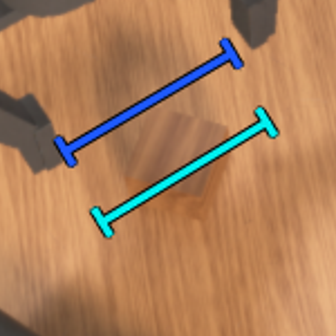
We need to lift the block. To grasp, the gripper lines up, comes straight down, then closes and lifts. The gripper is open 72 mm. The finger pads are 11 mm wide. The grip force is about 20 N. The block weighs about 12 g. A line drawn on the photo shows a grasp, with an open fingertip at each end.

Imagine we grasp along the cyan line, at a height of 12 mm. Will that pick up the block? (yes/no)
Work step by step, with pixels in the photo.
Open fingertips: (102, 222) and (266, 122)
Way in: clear.
The fingers overlap it by 11 mm from their tips.
Width at the pads: 41 mm
Once gripped, the pads press on it about 10° from head-on.
Weight: about 12 g
Center of mass: (178, 163), 4 mm horizontally from the middle of where it's gripped
The pads can hold that.
Answer: yes
